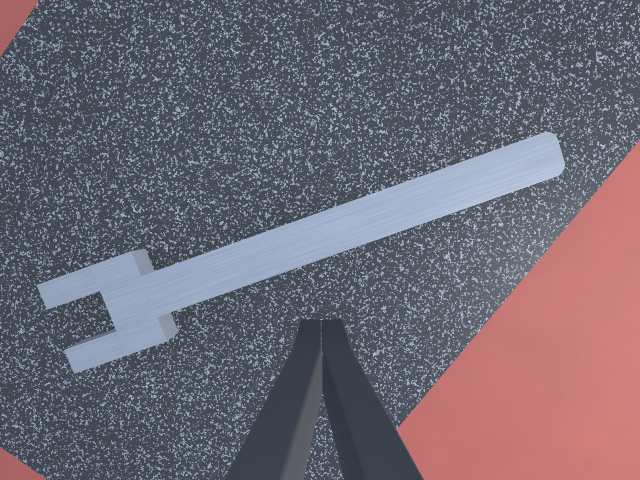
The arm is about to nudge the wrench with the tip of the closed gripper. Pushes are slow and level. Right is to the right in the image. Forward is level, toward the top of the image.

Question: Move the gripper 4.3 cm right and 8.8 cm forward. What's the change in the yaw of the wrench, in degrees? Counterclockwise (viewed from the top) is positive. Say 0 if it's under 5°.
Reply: 18

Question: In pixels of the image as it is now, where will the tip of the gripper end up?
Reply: (418, 146)

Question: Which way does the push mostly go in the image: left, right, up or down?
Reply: up

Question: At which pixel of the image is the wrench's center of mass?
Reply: (281, 249)

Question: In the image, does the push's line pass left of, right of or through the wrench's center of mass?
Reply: Right of it
